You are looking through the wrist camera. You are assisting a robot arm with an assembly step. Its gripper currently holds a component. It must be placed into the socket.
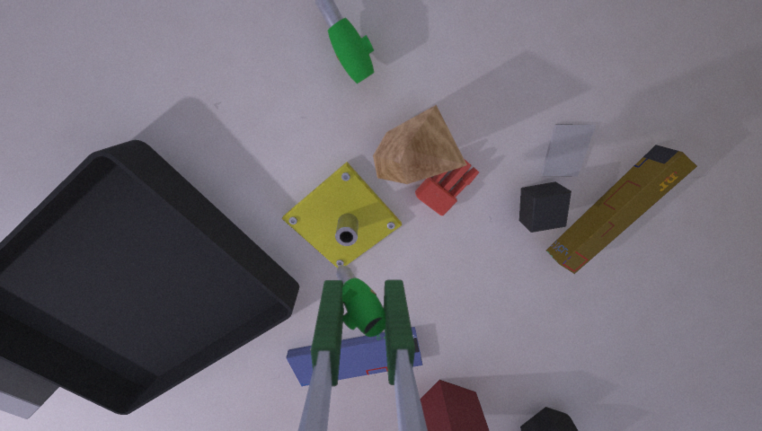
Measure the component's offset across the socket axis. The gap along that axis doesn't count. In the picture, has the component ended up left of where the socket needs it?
Yes
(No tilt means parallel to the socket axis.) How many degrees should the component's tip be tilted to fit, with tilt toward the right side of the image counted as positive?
24°
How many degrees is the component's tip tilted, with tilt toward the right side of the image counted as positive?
-24°
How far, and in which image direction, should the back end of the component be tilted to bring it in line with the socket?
24° to the left
